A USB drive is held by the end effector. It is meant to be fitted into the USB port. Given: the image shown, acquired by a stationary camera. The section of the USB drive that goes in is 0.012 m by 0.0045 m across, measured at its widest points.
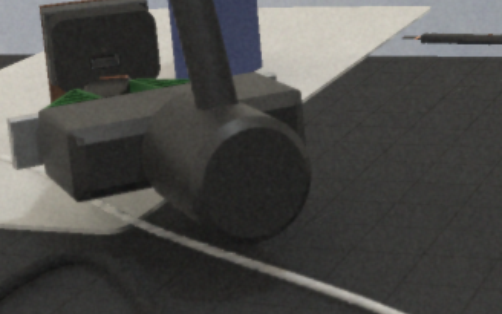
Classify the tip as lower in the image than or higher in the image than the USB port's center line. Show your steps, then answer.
Tip at (114, 81), USB port at (105, 61)
Gap along the axis ≈ 30.0 mm
Pushed straight in, it lands at (104, 67)
Its miss has a component of 6.5 px down in the image
Scale that way ≈ 2.2 px/mm
Offset = 6.5 / 2.2 = 3.0 mm
=> lower
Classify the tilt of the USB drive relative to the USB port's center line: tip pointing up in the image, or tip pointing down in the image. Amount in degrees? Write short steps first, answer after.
Tip at (114, 81)
20 mm back along its center line: (108, 93)
If it were straight, that would be at (120, 91)
The difference has a component of 2.1 px down in the image
At about 2.37 px/mm, that's 2.1 / 2.37 = 0.9 mm
Its tail end leans asin(0.9 / 20) = 3° that way, so its tip points up in the image
=> 3 degrees up
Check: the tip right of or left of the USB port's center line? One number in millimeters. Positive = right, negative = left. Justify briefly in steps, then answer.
Tip at (114, 81), USB port at (105, 61)
Gap along the axis ≈ 30.0 mm
Pushed straight in, it lands at (104, 67)
Its miss has a component of 0.5 px left
Scale that way ≈ 2.24 px/mm
Offset = 0.5 / 2.24 = 0.2 mm
=> -0.2
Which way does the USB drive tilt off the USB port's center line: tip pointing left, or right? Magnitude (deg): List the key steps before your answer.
Tip at (114, 81)
20 mm back along its center line: (108, 93)
If it were straight, that would be at (120, 91)
The difference has a component of 12.3 px left
At about 2.42 px/mm, that's 12.3 / 2.42 = 5.1 mm
Its tail end leans asin(5.1 / 20) = 15° that way, so its tip points right
=> 15 degrees right
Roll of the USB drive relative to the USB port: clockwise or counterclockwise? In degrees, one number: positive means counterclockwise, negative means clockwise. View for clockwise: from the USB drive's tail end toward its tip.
0
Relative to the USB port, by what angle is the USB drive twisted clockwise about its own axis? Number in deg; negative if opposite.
0
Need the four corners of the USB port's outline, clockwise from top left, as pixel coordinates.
(90, 57), (118, 54), (119, 64), (92, 68)
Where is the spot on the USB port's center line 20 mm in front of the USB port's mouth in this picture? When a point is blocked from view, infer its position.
(111, 69)
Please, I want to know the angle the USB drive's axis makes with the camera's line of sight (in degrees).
16
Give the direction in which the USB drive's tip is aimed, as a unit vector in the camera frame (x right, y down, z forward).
[0.02, -0.23, 0.97]
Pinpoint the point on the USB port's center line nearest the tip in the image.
(114, 74)
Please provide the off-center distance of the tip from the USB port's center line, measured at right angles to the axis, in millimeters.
3.0
